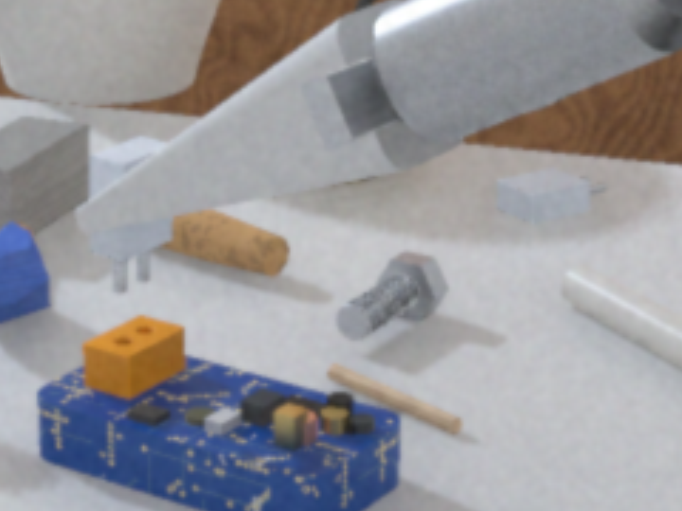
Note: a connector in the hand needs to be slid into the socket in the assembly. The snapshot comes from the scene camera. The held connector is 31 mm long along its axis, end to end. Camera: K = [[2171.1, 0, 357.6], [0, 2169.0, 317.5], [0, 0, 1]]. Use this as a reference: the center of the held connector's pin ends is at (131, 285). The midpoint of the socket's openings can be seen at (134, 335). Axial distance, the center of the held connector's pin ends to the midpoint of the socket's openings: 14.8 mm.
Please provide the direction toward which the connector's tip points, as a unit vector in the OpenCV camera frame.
[-0.05, 0.92, 0.40]
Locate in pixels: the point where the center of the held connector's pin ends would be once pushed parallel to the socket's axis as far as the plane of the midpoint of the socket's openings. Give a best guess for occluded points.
(133, 348)
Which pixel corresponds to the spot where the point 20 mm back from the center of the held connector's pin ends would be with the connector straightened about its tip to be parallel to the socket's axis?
(129, 198)
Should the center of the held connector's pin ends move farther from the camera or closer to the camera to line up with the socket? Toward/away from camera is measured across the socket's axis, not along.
farther
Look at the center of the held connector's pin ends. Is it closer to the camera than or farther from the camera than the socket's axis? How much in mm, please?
7.4 mm closer
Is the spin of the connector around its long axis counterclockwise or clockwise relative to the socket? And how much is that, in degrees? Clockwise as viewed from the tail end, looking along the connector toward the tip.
1° clockwise
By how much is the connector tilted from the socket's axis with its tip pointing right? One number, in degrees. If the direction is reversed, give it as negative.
-2
